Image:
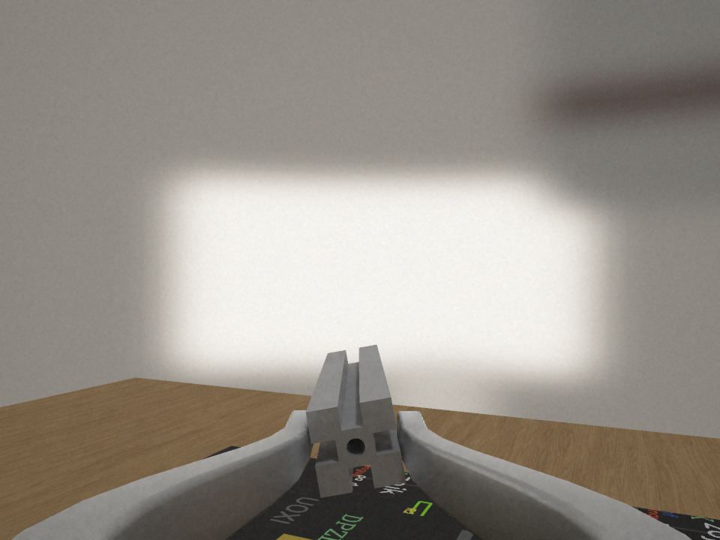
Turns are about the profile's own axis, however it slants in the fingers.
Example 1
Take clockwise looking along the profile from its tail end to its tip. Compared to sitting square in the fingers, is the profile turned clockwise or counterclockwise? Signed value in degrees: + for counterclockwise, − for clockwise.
10
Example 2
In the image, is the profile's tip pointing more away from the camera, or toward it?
Away
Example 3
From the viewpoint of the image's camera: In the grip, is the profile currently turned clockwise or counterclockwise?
Counterclockwise
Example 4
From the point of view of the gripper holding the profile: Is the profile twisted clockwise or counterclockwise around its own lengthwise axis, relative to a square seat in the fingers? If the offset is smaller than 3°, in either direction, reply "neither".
Counterclockwise
